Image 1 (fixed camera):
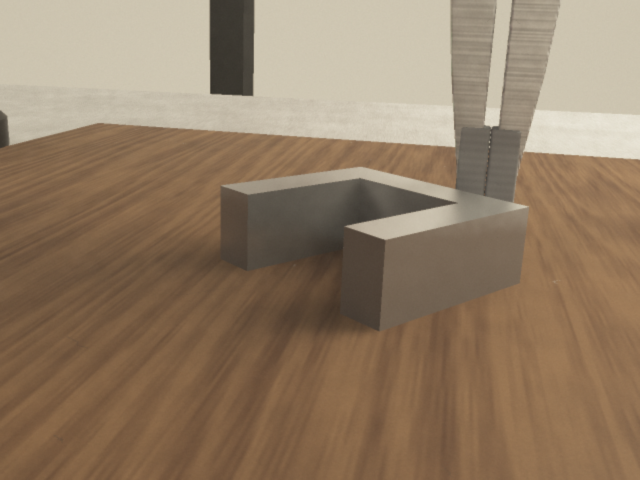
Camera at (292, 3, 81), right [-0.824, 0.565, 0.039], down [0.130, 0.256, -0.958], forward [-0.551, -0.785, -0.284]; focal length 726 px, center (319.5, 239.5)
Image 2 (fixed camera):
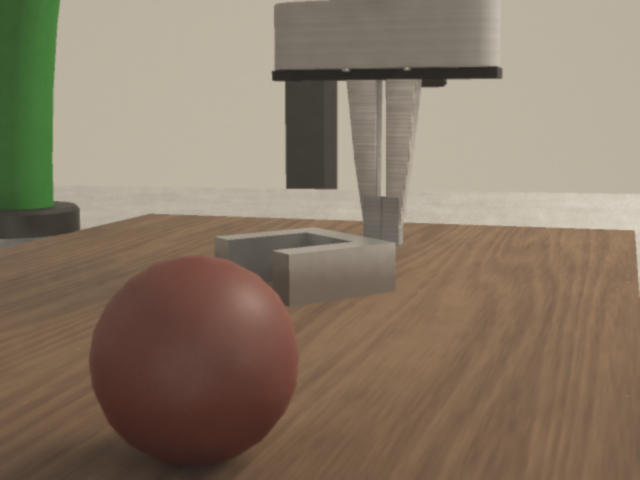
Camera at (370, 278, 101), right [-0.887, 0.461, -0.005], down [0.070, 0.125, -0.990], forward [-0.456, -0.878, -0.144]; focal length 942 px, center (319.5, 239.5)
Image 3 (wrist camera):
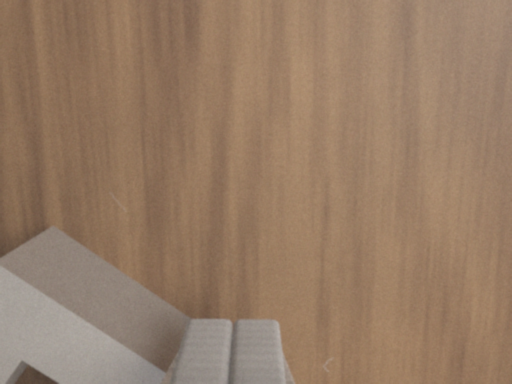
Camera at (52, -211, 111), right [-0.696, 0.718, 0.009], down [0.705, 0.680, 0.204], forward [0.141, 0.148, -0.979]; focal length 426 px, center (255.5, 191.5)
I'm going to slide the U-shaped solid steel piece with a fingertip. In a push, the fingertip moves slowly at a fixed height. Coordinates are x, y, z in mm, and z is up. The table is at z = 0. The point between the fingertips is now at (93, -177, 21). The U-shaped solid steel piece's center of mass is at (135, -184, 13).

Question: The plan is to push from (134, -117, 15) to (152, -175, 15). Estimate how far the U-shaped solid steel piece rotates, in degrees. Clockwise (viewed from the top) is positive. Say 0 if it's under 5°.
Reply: 27
